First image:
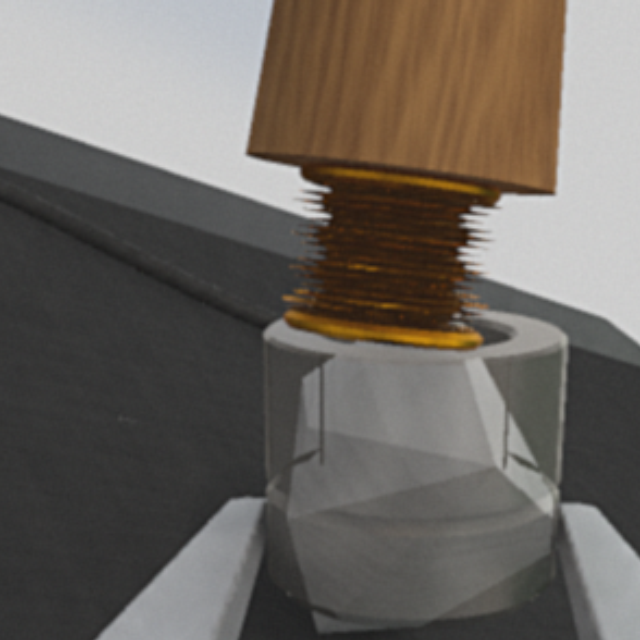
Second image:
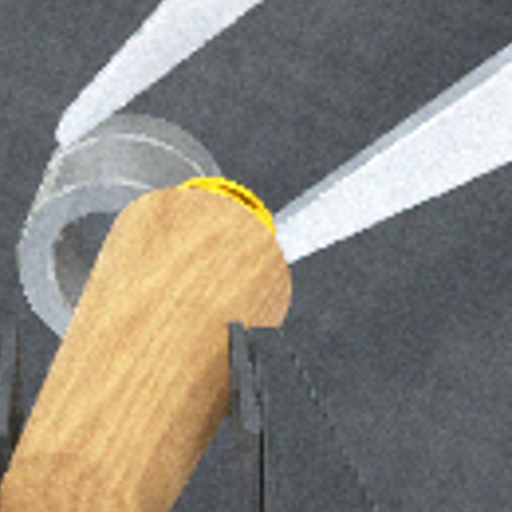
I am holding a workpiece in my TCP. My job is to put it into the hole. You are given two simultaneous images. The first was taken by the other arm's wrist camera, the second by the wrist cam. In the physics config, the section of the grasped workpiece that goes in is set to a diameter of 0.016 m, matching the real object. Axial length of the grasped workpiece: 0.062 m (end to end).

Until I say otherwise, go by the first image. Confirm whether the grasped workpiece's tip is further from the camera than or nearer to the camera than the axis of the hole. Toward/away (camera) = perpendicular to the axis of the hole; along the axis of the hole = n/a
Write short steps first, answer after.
The first image: leading end at (382, 337), hole at (415, 330)
The second image: leading end at (218, 229), hole at (115, 271)
Let g be the gap along the axis, d the offset away from the first image's camera, and s the offset to the right in the first image
s ≈ -2.8 mm
In the first image it looks -0.6 mm out along the axis: 0.98 g + 0.18 d = -0.6
In the second image it looks -8.8 mm out along the axis: 0.5 g + 0.71 d - 0.5 s = -8.8
Solving: g = 2.3 mm, d = -16.0 mm
Answer: Nearer
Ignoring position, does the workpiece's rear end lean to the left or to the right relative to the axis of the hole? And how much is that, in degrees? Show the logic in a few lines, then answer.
Leading end at (382, 337)
20 mm back along its center line: (414, 67)
If it were straight, that would be at (384, 63)
The difference has a component of 29.2 px to the right
At about 13.66 px/mm, that's 29.2 / 13.66 = 2.1 mm
Its rear end leans asin(2.1 / 20) = 6° that way, so its leading end points to the left
Answer: 6 degrees right
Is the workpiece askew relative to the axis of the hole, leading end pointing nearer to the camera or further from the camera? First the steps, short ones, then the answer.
If it were straight, the workpiece would be seen about 79° from end-on
It's seen about 86° from end-on
Its rear end leans 86 - 79 = 7° further from the camera, so its leading end points nearer to the camera
Answer: Nearer
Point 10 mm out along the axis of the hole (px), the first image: (417, 215)
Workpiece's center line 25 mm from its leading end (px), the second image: (169, 325)
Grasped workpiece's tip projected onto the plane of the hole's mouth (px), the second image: (219, 221)
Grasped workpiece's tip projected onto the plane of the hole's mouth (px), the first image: (382, 366)
